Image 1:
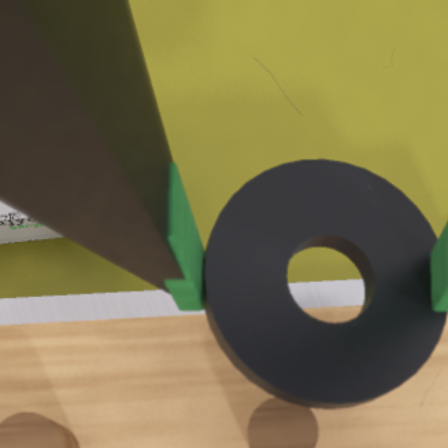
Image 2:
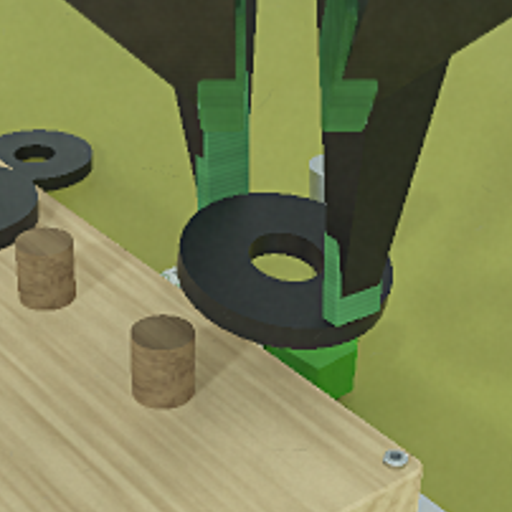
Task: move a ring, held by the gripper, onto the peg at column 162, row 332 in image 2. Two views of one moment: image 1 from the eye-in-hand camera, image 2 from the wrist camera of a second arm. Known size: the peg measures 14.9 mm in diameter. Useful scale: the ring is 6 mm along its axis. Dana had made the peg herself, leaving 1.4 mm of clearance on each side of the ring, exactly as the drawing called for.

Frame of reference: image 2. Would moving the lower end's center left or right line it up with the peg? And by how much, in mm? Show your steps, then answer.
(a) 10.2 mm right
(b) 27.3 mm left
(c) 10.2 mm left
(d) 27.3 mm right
Lower end at [282, 277], peg at [162, 332]
Gap along the axis ≈ 9.5 mm
Pushed straight on, it lands at [280, 312]
Its miss has a component of 118.1 px right
Scale that way ≈ 4.33 px/mm
Offset = 118.1 / 4.33 = 27.3 mm
Answer: b

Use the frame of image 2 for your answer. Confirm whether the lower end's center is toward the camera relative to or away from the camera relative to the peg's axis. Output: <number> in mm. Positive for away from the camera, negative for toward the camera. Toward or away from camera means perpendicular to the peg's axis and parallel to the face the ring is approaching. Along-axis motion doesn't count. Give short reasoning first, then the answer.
Lower end at [282, 277], peg at [162, 332]
Gap along the axis ≈ 9.5 mm
Pushed straight on, it lands at [280, 312]
Its miss has a component of 21.0 px away from the camera
Scale that way ≈ 2.33 px/mm
Offset = 21.0 / 2.33 = 9.0 mm
Answer: 9.0

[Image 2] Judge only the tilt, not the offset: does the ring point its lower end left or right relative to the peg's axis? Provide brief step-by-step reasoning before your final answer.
Lower end at [282, 277]
10 mm back along its center line: [289, 243]
If it were straight, that would be at [283, 239]
The difference has a component of 5.6 px right
At about 4.42 px/mm, that's 5.6 / 4.42 = 1.3 mm
Its tail end leans asin(1.3 / 10) = 7° that way, so its lower end points left
Answer: left

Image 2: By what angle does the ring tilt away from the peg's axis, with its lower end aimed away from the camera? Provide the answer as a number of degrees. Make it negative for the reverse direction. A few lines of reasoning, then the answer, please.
Lower end at [282, 277]
10 mm back along its center line: [289, 243]
If it were straight, that would be at [283, 239]
The difference has a component of 3.1 px toward the camera
At about 2.16 px/mm, that's 3.1 / 2.16 = 1.4 mm
Its tail end leans asin(1.4 / 10) = 8° that way, so its lower end points away from the camera
Answer: 8
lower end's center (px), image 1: [322, 288]
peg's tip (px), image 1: [283, 431]
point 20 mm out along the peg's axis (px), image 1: [286, 418]
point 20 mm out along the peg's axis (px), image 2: [161, 255]
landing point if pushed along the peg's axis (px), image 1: [319, 302]

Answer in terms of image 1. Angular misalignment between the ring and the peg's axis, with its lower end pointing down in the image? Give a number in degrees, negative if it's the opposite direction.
1
